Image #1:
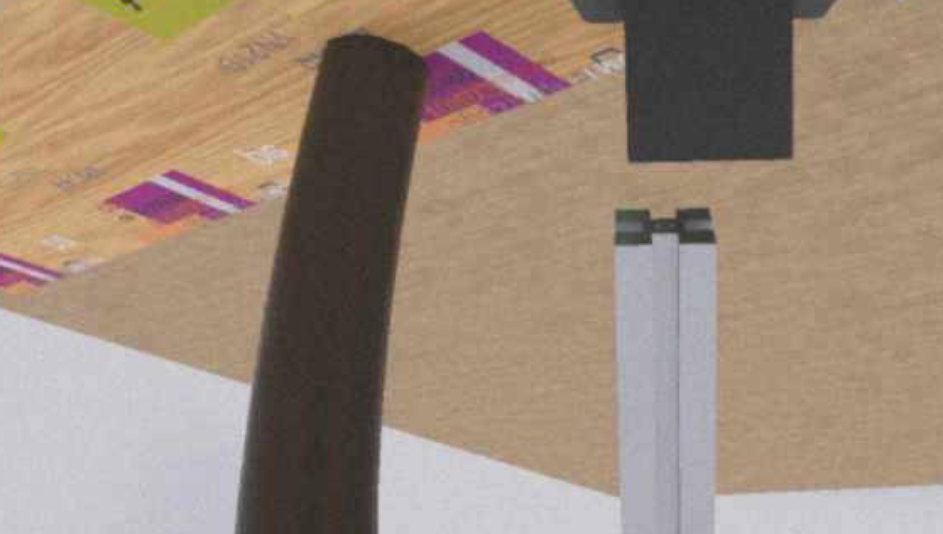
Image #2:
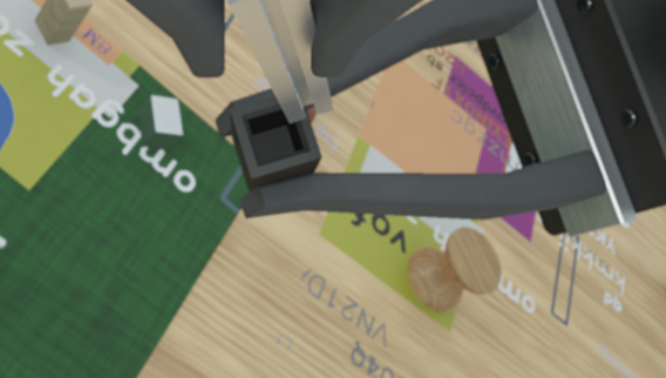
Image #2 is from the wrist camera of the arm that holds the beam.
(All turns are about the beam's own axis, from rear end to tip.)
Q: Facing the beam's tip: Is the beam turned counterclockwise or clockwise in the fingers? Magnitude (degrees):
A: Clockwise, 15°
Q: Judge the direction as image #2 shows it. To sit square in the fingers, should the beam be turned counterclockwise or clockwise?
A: Clockwise
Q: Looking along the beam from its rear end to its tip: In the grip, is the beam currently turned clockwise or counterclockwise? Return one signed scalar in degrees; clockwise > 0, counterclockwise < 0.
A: -15
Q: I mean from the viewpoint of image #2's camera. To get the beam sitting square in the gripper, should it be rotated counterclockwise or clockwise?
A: Clockwise
